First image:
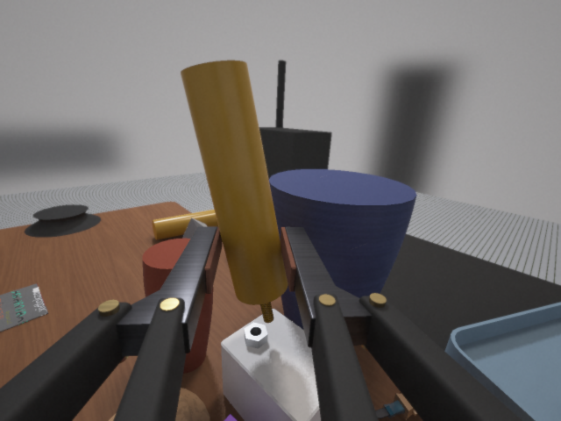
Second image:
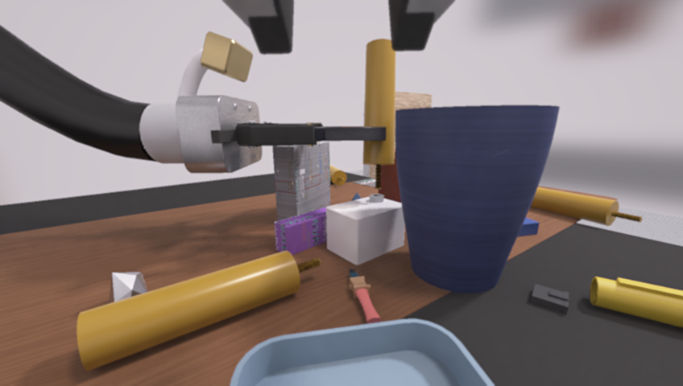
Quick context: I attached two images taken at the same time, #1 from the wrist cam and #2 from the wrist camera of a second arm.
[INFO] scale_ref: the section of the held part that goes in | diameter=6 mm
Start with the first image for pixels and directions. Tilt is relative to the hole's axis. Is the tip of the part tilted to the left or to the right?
The tip is tilted to the right.
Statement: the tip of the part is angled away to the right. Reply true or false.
true
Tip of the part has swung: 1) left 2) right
2
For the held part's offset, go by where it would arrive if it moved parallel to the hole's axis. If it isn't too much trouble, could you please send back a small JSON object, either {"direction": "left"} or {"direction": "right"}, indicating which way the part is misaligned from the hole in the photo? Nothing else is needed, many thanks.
{"direction": "right"}
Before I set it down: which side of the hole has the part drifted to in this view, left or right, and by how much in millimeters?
Right, 7.0 millimeters
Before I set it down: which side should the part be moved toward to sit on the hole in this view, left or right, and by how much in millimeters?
Left, 7.0 millimeters
